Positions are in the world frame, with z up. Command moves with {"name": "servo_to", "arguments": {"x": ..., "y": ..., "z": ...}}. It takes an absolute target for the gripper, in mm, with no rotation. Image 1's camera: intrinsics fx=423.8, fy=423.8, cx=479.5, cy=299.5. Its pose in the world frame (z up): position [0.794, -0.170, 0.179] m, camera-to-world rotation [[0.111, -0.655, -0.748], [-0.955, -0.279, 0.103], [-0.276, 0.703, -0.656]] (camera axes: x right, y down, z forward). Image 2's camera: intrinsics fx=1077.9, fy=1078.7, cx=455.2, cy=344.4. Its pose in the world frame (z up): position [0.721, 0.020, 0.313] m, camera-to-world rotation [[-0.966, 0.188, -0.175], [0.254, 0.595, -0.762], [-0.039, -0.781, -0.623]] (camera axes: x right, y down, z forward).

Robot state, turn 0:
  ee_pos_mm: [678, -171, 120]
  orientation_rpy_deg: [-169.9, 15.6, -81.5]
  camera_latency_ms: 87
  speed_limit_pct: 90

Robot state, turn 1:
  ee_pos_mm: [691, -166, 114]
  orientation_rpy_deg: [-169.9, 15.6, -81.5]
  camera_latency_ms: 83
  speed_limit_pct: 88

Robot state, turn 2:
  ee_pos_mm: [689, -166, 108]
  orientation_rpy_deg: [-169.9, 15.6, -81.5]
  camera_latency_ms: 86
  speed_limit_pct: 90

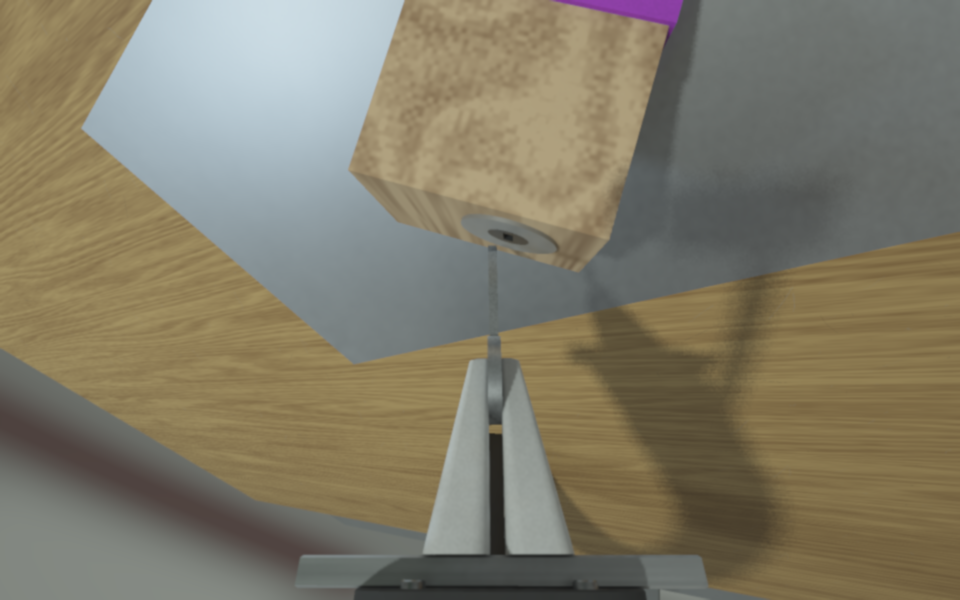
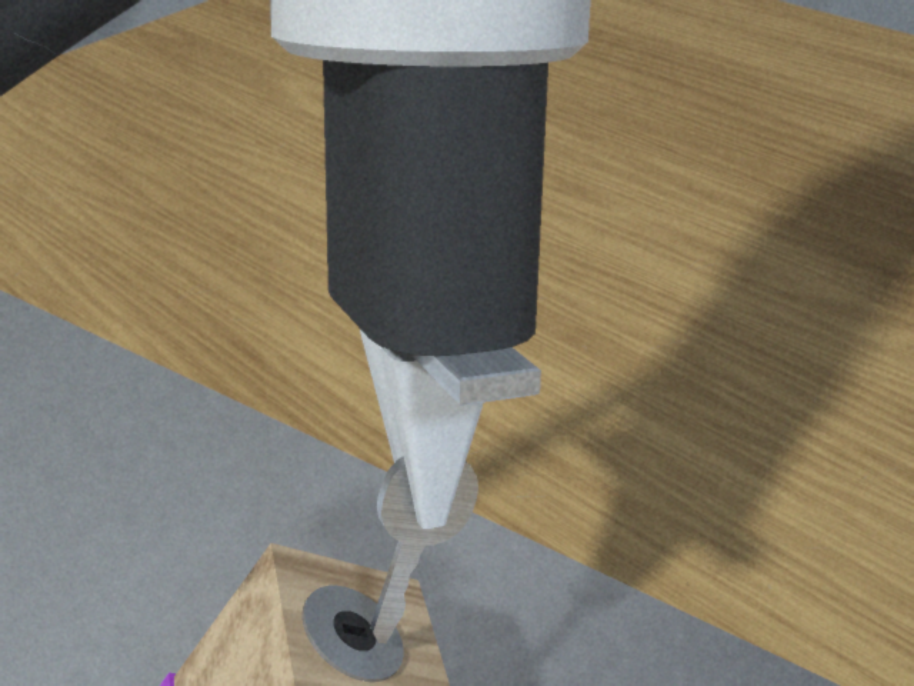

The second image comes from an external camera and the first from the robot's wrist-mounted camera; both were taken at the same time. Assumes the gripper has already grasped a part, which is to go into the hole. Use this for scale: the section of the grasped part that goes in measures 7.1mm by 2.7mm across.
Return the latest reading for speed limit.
90%
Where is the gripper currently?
[689, -166, 108]
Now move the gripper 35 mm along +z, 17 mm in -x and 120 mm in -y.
{"name": "servo_to", "arguments": {"x": 672, "y": -286, "z": 143}}
